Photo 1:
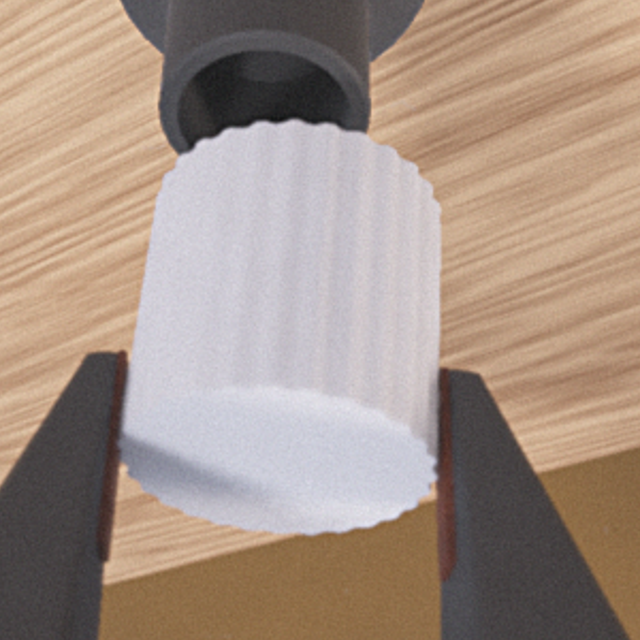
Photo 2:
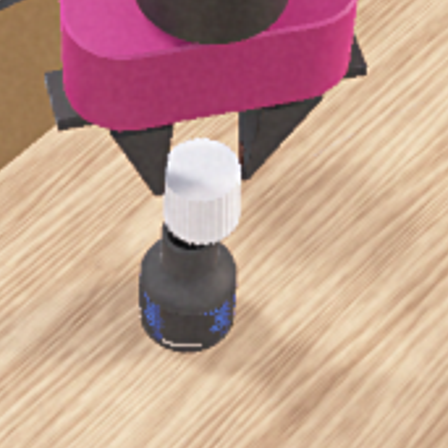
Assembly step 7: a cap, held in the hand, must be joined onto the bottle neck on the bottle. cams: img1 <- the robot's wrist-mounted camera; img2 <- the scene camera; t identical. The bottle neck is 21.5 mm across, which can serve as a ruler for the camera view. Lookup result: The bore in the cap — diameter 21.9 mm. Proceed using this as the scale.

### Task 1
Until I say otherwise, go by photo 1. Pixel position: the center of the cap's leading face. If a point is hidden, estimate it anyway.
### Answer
(297, 220)
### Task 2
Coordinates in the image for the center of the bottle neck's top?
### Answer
(264, 119)
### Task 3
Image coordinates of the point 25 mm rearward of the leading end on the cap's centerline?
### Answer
(277, 448)
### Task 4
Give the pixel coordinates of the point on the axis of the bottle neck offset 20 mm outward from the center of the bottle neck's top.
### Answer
(257, 273)
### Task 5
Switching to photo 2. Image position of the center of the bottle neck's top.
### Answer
(190, 231)
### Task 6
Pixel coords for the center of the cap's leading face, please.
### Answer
(201, 213)
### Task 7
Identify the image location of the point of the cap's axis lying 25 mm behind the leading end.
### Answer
(201, 173)
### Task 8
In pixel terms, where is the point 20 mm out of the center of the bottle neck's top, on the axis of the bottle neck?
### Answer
(191, 197)
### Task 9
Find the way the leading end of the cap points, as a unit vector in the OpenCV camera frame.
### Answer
[0.00, 0.54, 0.84]
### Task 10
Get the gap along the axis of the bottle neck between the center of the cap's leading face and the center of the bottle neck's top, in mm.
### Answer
11.8 mm
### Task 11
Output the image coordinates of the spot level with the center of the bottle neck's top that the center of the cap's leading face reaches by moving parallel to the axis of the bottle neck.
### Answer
(201, 232)
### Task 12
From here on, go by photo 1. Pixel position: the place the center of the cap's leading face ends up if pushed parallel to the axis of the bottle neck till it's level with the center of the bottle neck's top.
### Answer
(299, 133)
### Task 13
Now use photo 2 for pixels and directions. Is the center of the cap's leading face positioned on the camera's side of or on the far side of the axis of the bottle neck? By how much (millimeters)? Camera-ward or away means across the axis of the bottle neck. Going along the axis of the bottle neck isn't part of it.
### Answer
camera's side, 0.7 mm
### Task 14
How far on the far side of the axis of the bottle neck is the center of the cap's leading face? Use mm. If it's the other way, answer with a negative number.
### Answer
-0.7
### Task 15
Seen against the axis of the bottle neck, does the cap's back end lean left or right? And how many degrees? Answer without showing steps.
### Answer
left, 2°
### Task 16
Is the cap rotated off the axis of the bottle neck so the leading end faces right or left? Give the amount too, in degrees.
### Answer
right, 2°
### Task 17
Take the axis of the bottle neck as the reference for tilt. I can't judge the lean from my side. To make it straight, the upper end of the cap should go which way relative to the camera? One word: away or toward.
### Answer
away
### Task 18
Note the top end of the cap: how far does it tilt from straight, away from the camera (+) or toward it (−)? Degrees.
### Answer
-4°
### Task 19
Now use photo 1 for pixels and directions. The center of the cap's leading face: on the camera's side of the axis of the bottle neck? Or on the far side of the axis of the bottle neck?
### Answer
far side
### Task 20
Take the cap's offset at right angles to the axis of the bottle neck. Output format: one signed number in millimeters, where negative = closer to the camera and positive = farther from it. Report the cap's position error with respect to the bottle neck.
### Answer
1.9
